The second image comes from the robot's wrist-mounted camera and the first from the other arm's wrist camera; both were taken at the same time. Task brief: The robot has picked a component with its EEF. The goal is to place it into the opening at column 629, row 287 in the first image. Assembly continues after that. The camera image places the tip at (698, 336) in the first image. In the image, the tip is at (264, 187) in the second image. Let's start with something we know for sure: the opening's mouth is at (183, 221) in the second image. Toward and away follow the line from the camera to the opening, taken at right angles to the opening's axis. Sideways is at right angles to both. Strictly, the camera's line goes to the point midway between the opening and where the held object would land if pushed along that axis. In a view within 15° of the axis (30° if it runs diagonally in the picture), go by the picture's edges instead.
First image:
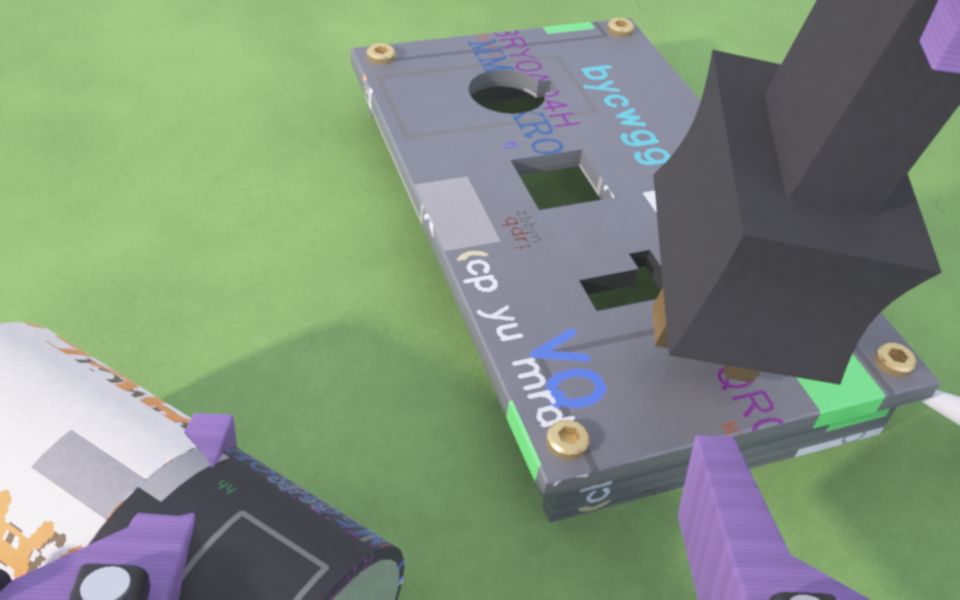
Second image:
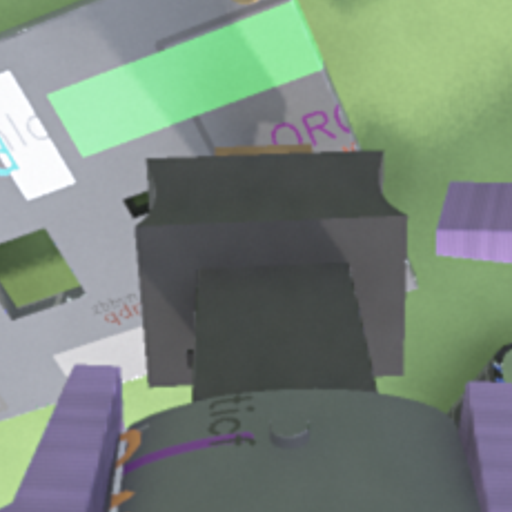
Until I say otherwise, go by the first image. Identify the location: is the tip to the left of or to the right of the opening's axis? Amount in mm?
Right, 13.1 mm
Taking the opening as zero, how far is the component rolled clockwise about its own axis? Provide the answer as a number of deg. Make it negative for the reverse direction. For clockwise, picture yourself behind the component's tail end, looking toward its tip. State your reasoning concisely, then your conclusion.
Across its tip, its midline runs from (654, 328) to (742, 344)
Matched to the opening, that would run from (658, 342) to (737, 330)
So it's rolled about 22° clockwise
Answer: +22
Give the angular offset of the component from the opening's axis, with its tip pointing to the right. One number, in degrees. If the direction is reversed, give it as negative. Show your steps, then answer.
Tip at (698, 336)
50 mm back along its center line: (862, 82)
If it were straight, that would be at (802, 54)
The difference has a component of 64.7 px to the right
At about 8.85 px/mm, that's 64.7 / 8.85 = 7.3 mm
Its tail end leans asin(7.3 / 50) = 8° that way, so its tip points to the left
Answer: -8
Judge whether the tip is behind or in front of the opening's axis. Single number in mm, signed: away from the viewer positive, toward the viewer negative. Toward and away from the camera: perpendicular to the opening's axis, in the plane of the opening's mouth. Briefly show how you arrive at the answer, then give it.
The first image: tip at (698, 336), opening at (629, 287)
The second image: tip at (264, 187), opening at (183, 221)
Let g be the gap along the axis, d the offset away from the first image's camera, and s the offset to the right in the first image
s ≈ 13.1 mm
In the first image it looks -4.6 mm out along the axis: 0.73 g + 0.68 d - 0.04 s = -4.6
In the second image it looks 11.8 mm across the axis (right is positive): -1.0 d + 0.07 s = 11.8
Solving: g = 4.6 mm, d = -10.9 mm
Answer: -10.9
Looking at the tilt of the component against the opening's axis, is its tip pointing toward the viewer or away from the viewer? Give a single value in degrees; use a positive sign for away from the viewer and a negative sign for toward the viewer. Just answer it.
+2
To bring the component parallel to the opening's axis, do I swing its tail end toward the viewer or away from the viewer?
Away
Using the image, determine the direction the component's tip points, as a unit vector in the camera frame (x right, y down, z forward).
[-0.20, 0.62, 0.76]
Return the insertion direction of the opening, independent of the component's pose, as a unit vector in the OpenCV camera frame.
[-0.08, 0.70, 0.71]
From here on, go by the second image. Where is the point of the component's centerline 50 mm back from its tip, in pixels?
(278, 346)
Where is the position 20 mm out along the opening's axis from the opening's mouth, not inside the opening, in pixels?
(170, 289)
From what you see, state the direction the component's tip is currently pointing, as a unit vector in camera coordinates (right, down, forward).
[-0.07, -0.42, 0.91]
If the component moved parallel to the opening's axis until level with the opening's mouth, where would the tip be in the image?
(265, 174)
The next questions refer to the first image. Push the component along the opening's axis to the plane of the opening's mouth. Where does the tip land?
(691, 355)
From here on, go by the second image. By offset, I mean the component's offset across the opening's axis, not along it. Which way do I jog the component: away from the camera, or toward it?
away
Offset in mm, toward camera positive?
11.5 mm
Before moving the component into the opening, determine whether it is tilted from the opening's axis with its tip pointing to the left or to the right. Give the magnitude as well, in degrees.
Left, 3°
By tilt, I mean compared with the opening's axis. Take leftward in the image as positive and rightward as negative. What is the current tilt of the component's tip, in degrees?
3°
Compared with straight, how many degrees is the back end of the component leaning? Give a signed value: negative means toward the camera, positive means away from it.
-8°
